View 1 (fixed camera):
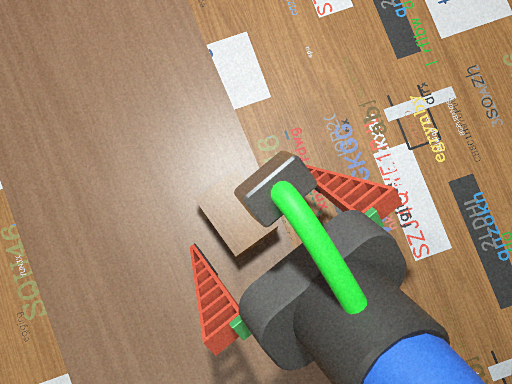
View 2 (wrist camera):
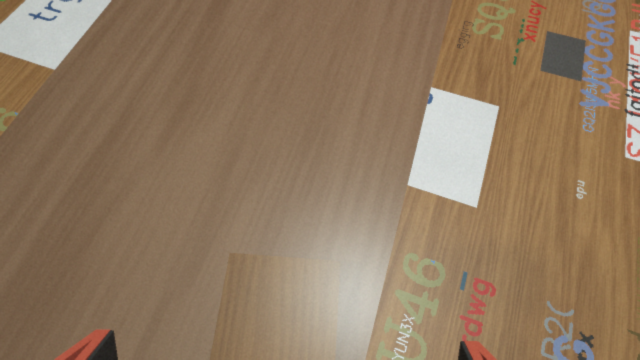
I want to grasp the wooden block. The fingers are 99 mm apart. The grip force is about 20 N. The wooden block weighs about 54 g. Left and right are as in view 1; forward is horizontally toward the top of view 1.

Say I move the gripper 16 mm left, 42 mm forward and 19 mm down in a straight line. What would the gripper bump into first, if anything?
Nothing
